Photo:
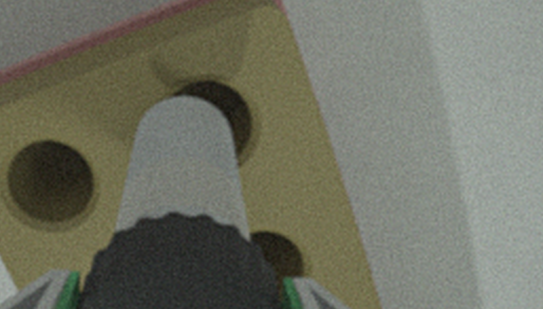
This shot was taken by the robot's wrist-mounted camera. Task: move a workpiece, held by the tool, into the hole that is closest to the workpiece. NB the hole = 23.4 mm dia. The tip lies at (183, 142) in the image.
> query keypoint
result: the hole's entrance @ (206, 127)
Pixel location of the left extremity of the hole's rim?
(159, 128)
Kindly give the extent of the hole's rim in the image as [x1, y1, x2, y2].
[159, 81, 253, 171]
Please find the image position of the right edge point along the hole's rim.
(253, 126)
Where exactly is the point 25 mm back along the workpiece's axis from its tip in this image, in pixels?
(183, 180)
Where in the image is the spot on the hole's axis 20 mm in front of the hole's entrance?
(208, 152)
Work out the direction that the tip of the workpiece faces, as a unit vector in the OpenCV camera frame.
[0.05, -0.34, 0.94]
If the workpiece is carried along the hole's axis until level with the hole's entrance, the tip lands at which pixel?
(184, 128)
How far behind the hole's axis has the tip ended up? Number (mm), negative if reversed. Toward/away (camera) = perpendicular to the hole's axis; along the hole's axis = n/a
0
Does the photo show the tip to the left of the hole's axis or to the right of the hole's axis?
left
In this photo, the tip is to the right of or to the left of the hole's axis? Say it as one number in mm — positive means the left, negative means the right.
6
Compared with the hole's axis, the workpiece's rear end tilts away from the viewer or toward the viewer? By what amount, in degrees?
0°
